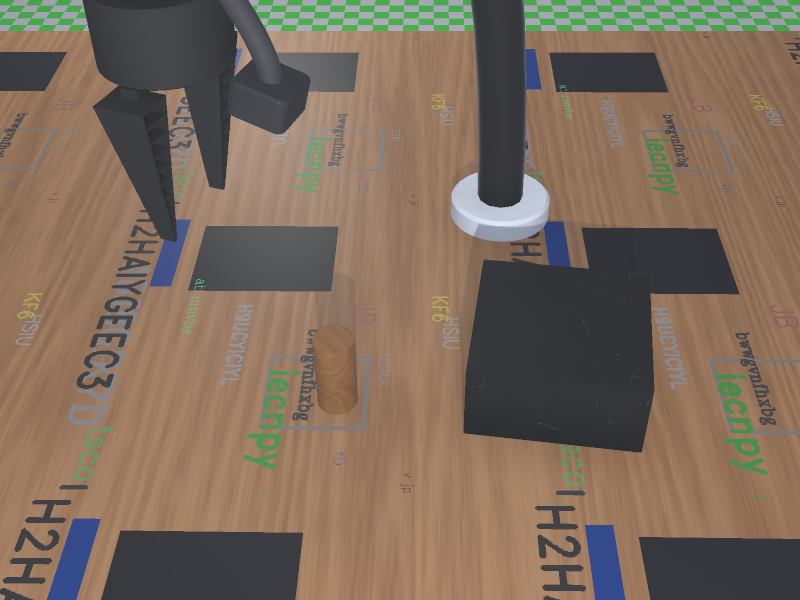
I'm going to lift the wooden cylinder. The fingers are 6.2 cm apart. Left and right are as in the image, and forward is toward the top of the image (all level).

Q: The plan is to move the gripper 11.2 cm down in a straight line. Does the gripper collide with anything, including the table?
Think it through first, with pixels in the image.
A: Path of the gripper's tip: (193, 212) to (214, 334)
Height above the table: 15.1 cm to 3.9 cm
Nothing is in the way.
Answer: No
